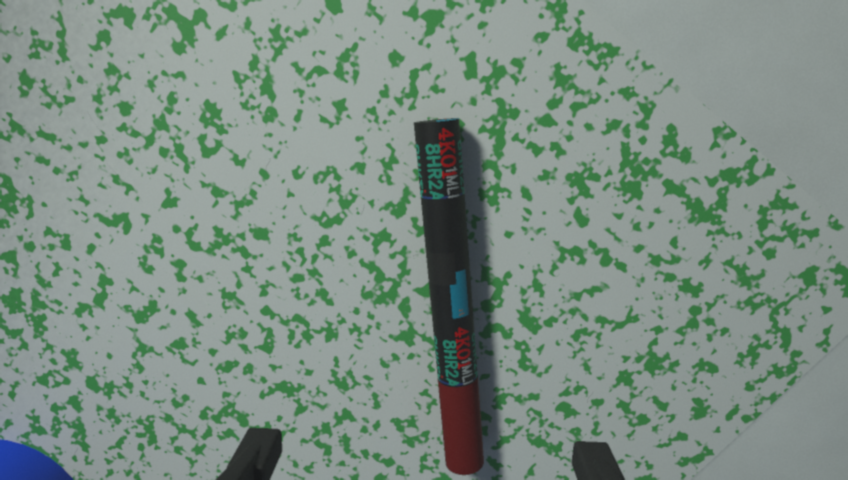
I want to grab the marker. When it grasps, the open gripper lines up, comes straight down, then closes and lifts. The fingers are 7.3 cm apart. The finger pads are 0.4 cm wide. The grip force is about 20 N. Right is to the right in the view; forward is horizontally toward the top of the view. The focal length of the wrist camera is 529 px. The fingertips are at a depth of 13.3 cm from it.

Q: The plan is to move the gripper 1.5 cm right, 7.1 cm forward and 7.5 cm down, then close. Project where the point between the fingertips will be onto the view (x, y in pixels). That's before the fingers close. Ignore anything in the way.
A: (472, 135)

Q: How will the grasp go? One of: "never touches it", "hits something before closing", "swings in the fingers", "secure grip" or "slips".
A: secure grip

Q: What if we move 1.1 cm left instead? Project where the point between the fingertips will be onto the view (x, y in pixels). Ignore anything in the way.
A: (384, 445)

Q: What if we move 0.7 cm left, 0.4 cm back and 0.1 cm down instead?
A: (398, 459)

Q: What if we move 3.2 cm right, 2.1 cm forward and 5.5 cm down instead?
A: (523, 291)

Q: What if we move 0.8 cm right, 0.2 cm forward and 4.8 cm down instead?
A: (453, 350)
